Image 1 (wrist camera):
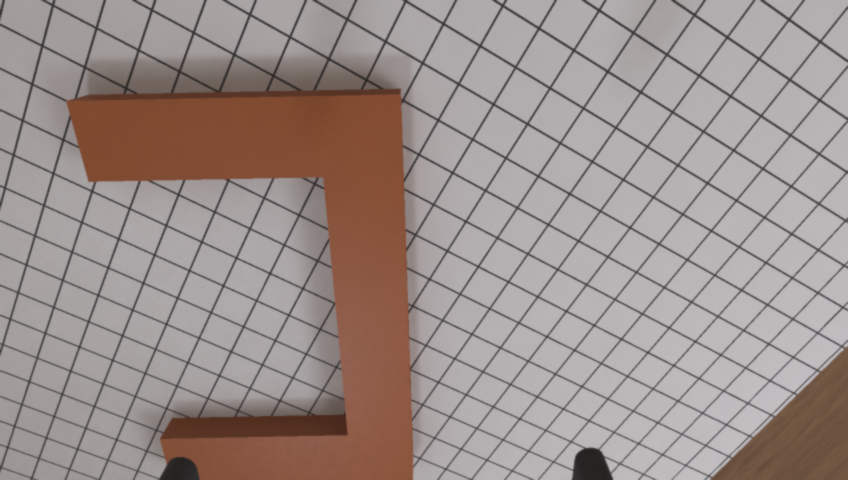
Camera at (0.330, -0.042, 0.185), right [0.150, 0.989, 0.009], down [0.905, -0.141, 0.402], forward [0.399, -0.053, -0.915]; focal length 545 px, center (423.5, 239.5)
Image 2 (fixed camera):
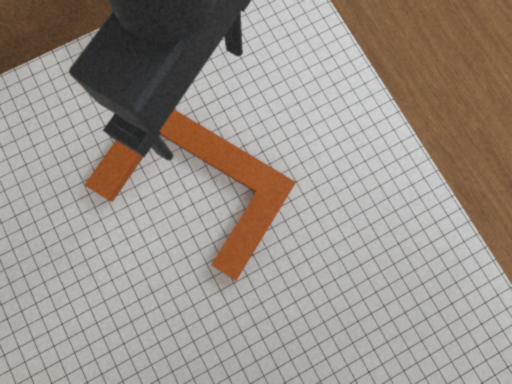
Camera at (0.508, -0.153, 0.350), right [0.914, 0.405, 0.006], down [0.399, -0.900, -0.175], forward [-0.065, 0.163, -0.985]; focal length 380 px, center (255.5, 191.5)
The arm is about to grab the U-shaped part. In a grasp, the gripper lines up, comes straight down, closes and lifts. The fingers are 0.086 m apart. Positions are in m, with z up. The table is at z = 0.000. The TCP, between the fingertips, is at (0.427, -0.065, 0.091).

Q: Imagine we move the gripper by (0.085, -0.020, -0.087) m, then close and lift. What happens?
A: A finger hits the U-shaped part on the way in.

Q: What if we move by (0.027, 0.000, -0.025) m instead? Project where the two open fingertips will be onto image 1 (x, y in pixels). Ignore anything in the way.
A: (260, 478) and (554, 471)
